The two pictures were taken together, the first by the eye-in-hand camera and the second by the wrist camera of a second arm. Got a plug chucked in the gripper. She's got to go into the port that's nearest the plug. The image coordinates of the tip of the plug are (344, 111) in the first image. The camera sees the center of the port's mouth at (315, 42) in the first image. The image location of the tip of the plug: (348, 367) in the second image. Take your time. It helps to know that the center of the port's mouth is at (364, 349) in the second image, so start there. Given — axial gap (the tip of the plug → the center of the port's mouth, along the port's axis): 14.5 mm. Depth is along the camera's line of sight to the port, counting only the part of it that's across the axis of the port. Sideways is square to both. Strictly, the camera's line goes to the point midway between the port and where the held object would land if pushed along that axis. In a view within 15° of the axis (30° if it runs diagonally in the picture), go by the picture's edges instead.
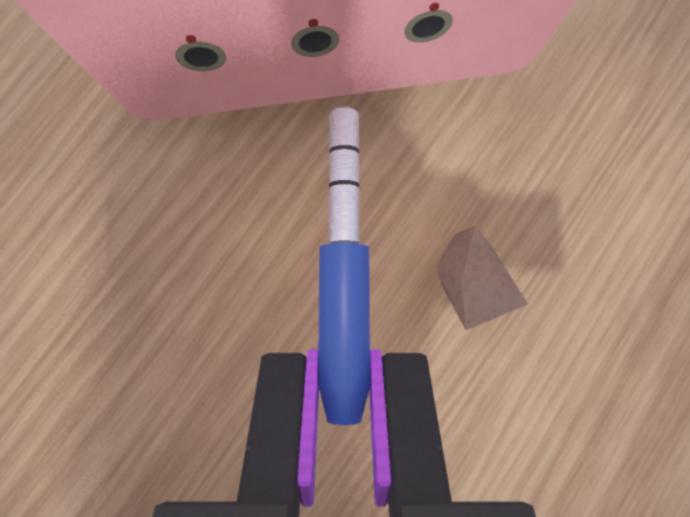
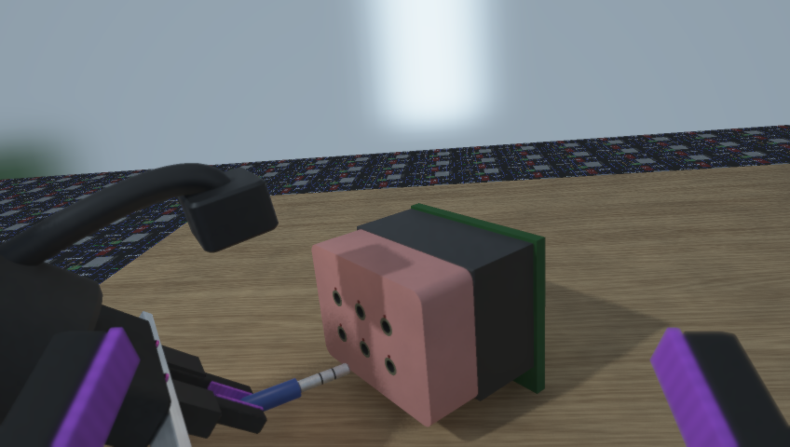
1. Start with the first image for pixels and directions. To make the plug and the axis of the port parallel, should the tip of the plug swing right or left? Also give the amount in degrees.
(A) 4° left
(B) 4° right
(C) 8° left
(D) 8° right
C
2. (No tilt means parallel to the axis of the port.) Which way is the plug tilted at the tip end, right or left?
Right
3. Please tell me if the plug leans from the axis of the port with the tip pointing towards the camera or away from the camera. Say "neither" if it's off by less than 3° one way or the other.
neither
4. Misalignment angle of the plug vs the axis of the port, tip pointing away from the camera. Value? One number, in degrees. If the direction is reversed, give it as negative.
1
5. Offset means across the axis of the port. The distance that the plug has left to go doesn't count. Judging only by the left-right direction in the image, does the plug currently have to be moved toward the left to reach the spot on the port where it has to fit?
Yes
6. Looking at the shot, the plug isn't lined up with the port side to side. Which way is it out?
Right
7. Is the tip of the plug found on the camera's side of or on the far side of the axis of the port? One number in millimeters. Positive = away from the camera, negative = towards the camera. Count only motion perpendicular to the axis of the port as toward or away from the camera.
3.8
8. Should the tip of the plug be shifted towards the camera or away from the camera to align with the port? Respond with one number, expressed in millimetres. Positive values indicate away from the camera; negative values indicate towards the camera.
-3.8
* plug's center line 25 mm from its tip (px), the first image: (344, 224)
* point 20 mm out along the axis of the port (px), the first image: (328, 130)
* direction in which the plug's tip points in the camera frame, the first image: [0.00, -0.99, 0.14]
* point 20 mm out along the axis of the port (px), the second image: (335, 363)
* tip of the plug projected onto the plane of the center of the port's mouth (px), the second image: (369, 357)
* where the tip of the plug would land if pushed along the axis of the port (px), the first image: (334, 49)
